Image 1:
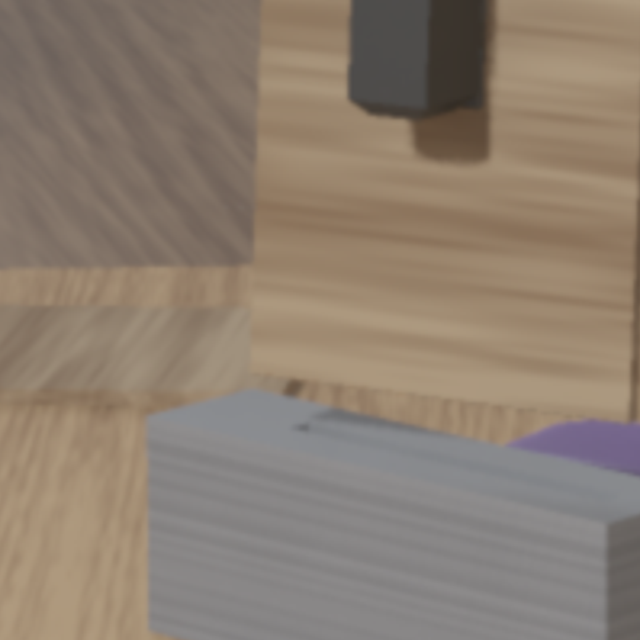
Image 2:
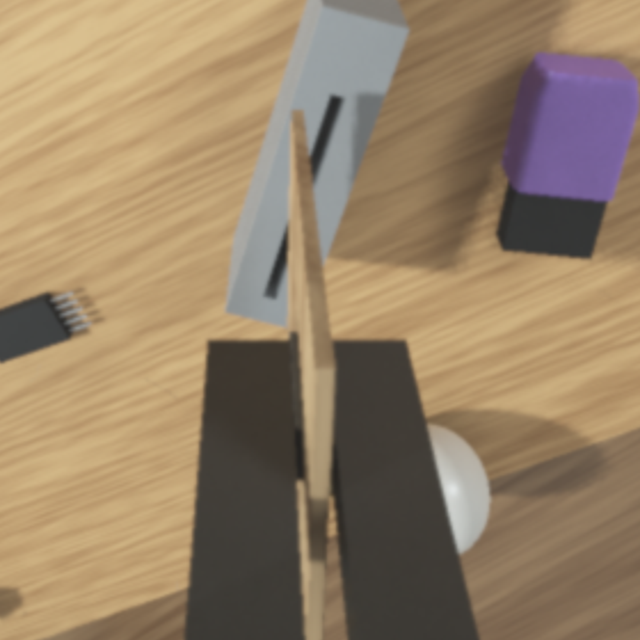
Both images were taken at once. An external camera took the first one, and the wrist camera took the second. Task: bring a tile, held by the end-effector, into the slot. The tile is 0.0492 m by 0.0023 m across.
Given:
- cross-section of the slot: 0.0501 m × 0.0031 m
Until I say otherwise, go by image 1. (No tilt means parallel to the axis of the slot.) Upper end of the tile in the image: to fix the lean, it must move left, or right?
left
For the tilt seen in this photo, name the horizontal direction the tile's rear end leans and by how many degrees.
Right, 2°
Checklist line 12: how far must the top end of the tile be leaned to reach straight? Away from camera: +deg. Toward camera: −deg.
-2°
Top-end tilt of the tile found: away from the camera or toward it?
The top end is tilted 2° away from the camera.
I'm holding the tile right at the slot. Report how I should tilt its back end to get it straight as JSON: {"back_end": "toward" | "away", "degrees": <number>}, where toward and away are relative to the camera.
{"back_end": "toward", "degrees": 2}
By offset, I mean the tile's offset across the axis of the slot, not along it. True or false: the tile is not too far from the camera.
True
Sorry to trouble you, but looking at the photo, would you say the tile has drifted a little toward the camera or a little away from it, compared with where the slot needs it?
toward
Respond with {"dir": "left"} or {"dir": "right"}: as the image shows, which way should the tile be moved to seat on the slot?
{"dir": "right"}
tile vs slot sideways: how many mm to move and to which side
1.3 mm, right
